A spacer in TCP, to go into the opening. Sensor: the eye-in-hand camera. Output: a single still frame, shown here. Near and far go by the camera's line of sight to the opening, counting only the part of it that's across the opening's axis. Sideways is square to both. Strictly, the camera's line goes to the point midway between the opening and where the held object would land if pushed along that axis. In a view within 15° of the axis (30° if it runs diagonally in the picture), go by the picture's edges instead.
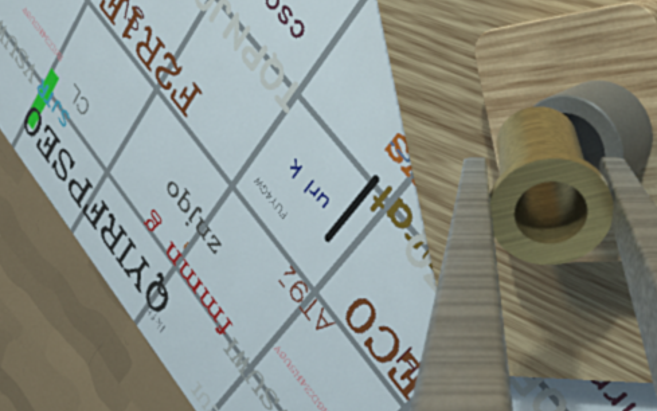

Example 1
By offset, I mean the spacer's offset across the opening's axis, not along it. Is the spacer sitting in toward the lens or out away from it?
in
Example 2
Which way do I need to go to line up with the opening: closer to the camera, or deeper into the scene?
Deeper into the scene.
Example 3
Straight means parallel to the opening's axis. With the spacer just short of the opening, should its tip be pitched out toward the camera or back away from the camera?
Out toward the camera
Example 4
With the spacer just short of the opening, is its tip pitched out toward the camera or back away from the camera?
Back away from the camera
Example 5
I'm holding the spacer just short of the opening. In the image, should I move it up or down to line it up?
down
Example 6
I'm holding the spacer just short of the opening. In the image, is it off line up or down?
up
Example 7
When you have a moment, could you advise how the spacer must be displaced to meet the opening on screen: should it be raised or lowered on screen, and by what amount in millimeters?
Lowered, 5 mm
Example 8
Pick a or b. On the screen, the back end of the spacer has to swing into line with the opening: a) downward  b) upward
b
